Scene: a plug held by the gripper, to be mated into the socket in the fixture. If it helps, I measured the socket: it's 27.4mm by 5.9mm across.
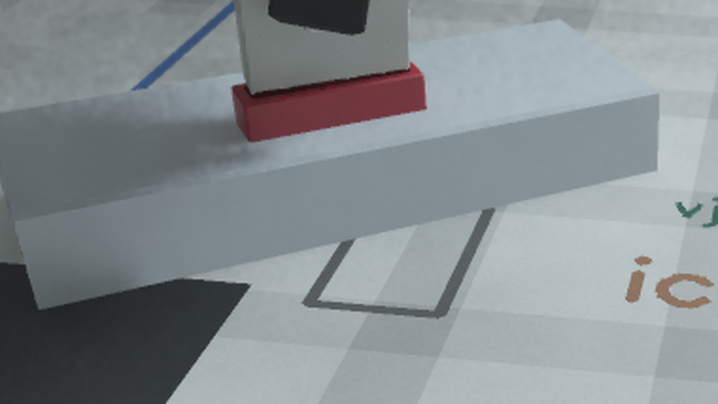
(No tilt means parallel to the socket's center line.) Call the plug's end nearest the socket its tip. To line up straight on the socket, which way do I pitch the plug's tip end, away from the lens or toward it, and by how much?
Toward the lens, 10°
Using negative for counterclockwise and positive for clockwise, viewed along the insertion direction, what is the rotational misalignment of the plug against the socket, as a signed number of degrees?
+3°
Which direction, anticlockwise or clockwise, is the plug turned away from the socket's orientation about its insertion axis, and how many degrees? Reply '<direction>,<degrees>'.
clockwise,3
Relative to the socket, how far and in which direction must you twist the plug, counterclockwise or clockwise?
Twist it 3° counterclockwise.
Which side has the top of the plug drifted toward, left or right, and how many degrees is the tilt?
Right, 2°
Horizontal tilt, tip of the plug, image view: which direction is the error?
Left
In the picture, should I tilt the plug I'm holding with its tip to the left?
No
